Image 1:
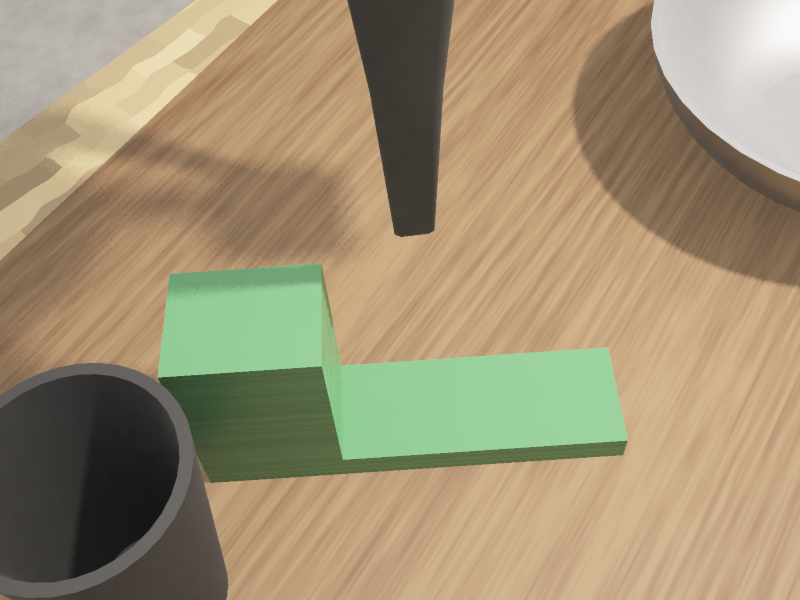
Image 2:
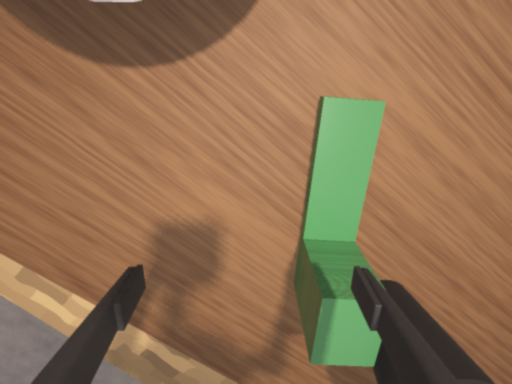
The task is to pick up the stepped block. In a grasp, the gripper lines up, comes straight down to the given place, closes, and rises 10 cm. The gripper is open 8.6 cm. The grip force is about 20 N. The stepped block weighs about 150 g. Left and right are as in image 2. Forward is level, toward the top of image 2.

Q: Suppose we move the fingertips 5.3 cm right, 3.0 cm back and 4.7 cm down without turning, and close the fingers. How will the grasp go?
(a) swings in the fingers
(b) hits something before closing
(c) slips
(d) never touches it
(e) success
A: e
